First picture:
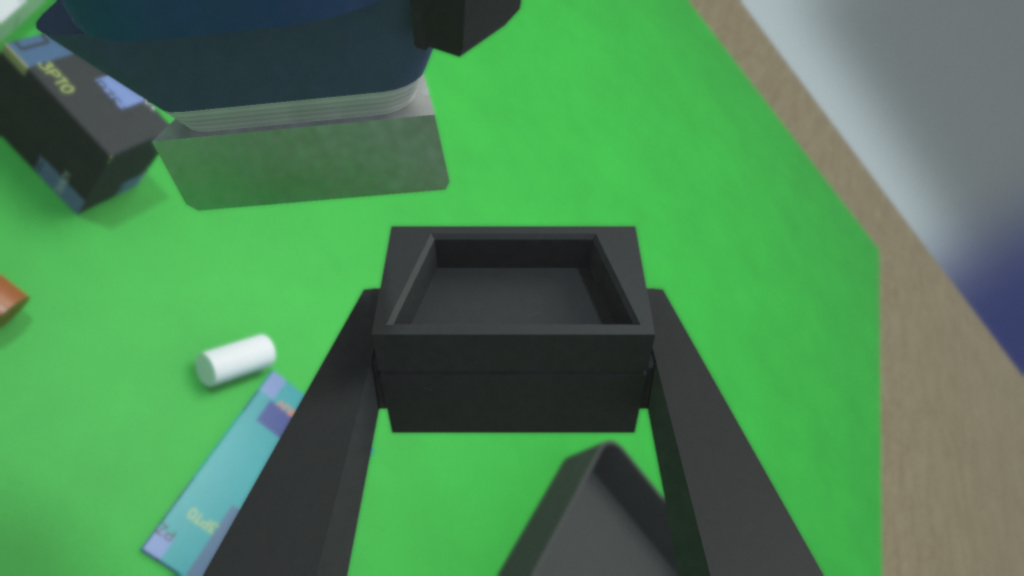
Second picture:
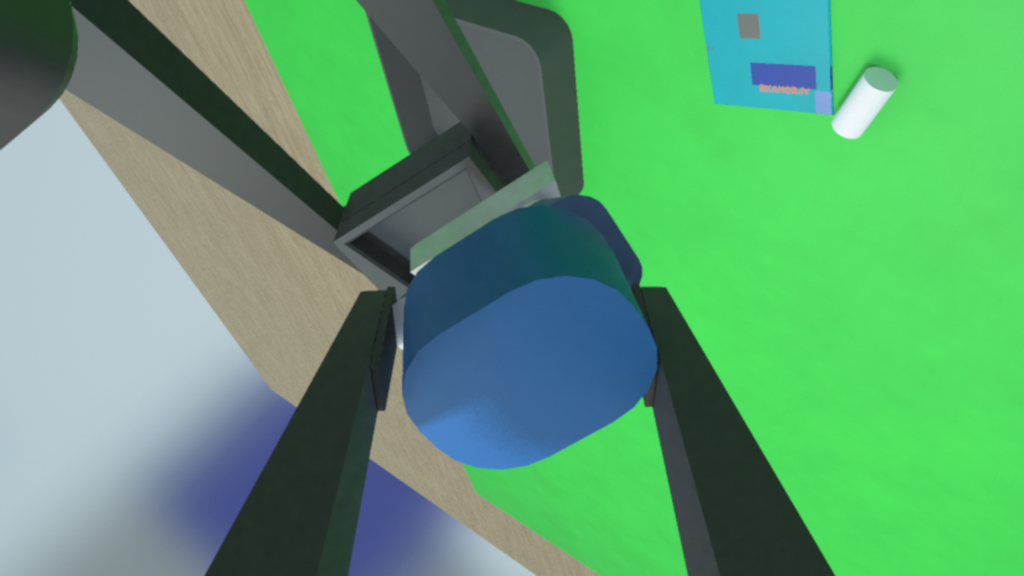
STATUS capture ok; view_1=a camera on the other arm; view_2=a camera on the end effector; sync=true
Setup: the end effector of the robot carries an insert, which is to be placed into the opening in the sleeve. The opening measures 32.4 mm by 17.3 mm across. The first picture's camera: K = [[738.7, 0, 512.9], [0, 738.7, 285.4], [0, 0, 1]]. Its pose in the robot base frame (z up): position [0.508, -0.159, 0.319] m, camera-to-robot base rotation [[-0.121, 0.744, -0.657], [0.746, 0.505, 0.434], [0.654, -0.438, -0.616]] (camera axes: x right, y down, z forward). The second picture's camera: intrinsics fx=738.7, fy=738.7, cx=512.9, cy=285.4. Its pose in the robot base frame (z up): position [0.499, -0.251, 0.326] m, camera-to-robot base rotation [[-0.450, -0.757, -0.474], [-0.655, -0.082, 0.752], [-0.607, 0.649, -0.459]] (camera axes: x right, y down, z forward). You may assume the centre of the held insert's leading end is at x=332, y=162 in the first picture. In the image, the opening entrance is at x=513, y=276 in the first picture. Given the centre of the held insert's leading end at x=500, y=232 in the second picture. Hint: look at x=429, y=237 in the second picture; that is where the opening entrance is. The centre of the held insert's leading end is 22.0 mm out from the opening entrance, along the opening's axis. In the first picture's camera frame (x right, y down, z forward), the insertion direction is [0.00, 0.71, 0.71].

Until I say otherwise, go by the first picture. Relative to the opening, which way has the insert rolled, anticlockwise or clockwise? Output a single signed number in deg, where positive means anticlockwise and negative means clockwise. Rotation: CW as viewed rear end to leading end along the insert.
-1.2

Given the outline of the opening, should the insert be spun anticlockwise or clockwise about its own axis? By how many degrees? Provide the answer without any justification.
1.2° anticlockwise

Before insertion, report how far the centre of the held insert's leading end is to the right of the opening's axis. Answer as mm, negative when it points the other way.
-21.6

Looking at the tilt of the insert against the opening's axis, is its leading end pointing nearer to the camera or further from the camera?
nearer

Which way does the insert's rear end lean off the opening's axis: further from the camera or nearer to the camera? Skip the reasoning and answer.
further

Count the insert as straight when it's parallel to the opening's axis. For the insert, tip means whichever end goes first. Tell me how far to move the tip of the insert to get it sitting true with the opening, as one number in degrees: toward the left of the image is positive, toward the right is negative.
6.7°
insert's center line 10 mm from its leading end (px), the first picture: x=306, y=86
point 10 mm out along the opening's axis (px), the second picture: x=425, y=262
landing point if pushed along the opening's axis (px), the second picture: x=500, y=178
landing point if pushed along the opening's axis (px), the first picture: x=360, y=292
